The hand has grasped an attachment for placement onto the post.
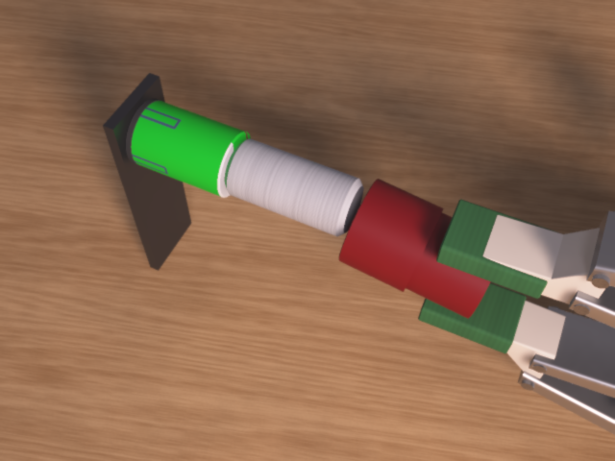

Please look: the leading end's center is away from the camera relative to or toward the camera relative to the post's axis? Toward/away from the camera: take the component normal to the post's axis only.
Away
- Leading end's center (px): [358, 219]
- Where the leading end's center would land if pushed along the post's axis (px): [353, 217]
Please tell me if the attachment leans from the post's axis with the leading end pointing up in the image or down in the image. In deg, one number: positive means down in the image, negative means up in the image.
-4
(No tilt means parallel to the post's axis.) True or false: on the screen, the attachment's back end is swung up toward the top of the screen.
False
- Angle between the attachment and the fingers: 6 degrees
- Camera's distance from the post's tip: 23.2 cm
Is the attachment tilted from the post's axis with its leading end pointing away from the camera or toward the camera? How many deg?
Toward, 4 degrees
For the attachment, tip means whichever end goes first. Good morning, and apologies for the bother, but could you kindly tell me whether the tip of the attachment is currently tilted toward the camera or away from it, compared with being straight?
Toward
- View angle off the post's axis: 79 degrees
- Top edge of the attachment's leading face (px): [377, 178]
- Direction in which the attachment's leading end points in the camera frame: [-0.89, -0.43, 0.16]
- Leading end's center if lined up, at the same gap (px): [358, 211]
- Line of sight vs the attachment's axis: 84 degrees
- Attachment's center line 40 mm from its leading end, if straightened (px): [469, 262]
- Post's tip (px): [353, 209]
